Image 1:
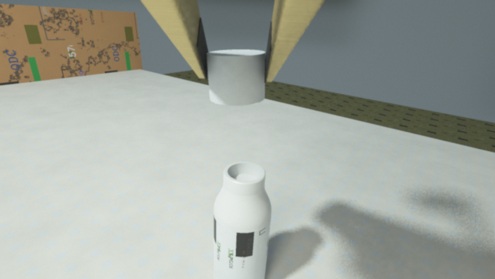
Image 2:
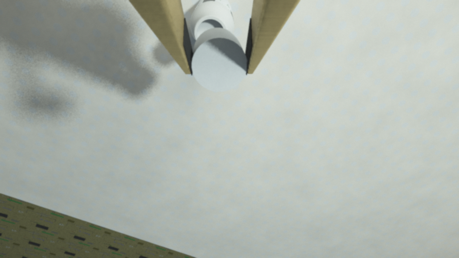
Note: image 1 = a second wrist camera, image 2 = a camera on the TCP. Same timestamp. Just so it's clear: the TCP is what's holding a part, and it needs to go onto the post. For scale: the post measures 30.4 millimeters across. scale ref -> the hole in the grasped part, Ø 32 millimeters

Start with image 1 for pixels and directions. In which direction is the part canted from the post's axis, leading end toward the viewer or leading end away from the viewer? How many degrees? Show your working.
If it were straight, the part would be seen about 75° from end-on
It's seen about 75° from end-on
Its rear end leans 75 - 75 = 0°
Answer: 0°
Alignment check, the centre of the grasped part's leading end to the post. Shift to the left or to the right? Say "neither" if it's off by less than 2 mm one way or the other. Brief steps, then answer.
Leading end at x=237, y=98, post at x=244, y=171
Gap along the axis ≈ 53.6 mm
Pushed straight on, it lands at x=234, y=170
Its miss has a component of 9.8 px to the left
Scale that way ≈ 1.38 px/mm
Offset = 9.8 / 1.38 = 7.1 mm
Answer: right
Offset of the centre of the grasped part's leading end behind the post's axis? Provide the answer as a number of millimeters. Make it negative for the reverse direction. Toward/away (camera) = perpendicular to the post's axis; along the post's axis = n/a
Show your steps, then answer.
Image 1: leading end at x=237, y=98, post at x=244, y=171
Image 2: leading end at x=217, y=53, post at x=210, y=33
Let g be the gap along the axis, d the offset away from image 1's camera, and s the offset to the right in image 1
s ≈ -7.1 mm
In image 1 it looks 46.2 mm out along the axis: 0.85 g + 0.52 d + 0.01 s = 46.2
In image 2 it looks 11.7 mm out along the axis: 0.23 g + 0.95 d + 0.23 s = 11.7
Solving: g = 53.8 mm, d = 1.0 mm
Answer: 1.0
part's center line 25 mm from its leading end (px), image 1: x=236, y=57
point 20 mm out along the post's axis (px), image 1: x=245, y=146
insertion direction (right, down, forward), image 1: [-0.05, 0.91, 0.41]
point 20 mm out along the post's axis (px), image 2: x=209, y=39
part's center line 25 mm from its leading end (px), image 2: x=219, y=65
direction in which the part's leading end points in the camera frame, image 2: [-0.09, -0.56, 0.82]
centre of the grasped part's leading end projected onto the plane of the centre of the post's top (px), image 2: x=218, y=34
